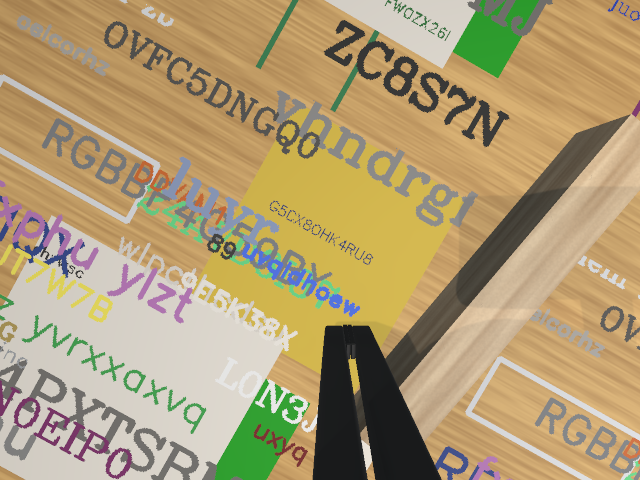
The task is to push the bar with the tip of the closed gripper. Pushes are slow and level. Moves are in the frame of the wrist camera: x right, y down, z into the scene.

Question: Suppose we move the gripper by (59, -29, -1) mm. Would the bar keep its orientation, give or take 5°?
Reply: Yes.

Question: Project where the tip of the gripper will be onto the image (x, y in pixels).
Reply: (507, 253)

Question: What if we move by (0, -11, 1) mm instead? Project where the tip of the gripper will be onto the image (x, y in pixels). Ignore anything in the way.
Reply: (347, 300)
